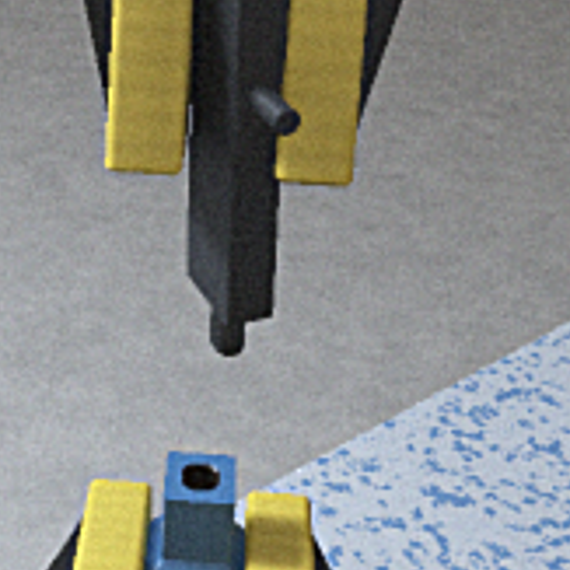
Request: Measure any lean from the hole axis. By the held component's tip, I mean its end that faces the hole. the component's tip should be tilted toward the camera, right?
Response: yes
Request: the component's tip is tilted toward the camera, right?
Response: no
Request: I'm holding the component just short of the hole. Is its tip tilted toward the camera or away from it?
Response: Away from the camera.
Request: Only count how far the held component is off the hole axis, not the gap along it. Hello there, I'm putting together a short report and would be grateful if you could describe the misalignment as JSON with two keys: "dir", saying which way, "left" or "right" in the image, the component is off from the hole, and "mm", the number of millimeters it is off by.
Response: {"dir": "right", "mm": 1.8}
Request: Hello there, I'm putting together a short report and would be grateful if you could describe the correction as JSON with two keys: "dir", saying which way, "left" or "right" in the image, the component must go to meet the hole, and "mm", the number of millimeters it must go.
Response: {"dir": "left", "mm": 1.8}
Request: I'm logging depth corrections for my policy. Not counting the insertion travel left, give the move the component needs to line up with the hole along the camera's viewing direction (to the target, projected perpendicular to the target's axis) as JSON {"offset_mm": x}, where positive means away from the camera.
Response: {"offset_mm": -2.2}
